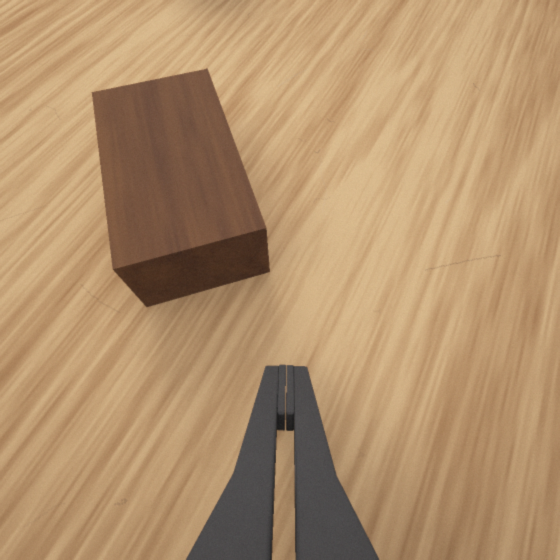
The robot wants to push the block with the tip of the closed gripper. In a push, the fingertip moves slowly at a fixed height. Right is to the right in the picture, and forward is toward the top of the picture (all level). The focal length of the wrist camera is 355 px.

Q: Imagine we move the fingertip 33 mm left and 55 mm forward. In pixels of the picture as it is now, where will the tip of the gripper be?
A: (206, 241)

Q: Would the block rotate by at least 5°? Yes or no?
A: No

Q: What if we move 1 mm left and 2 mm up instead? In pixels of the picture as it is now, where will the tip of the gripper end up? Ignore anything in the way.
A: (282, 371)
